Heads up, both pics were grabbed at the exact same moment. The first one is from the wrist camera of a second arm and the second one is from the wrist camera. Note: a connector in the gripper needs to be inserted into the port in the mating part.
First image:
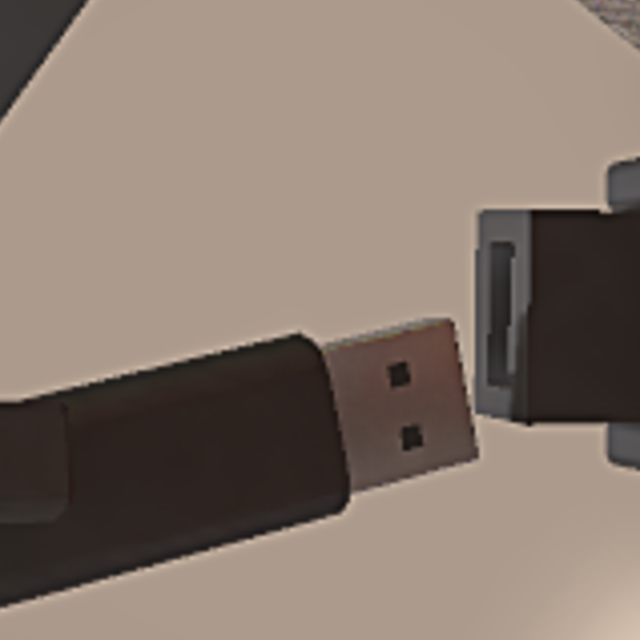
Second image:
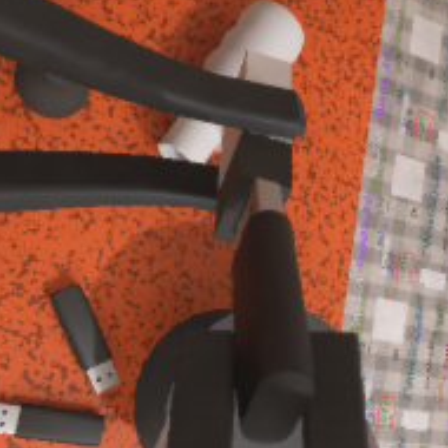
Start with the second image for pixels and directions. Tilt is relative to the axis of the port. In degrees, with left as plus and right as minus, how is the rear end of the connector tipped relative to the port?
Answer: -3.8°

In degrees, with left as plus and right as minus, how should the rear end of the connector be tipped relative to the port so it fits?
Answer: +3.8°

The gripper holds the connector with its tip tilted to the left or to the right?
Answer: The tip is tilted to the left.

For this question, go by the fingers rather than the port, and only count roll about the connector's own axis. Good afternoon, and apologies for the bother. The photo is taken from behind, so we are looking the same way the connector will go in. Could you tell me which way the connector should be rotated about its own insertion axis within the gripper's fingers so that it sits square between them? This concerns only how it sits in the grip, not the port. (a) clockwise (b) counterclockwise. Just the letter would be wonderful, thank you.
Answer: b

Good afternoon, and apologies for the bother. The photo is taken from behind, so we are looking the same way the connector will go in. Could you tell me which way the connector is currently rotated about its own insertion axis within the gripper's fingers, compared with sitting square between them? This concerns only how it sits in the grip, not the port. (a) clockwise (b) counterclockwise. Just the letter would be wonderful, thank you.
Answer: a

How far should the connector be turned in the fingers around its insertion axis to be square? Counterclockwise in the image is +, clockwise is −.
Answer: 18.3°

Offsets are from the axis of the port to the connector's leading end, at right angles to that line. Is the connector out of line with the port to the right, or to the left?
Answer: right

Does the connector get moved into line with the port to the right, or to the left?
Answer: left

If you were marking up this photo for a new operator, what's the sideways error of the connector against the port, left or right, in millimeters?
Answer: Right, 1 mm

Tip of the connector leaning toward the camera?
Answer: No

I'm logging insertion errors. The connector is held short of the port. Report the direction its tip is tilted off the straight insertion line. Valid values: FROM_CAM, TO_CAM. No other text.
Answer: FROM_CAM

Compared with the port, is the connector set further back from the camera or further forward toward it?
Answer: Further forward
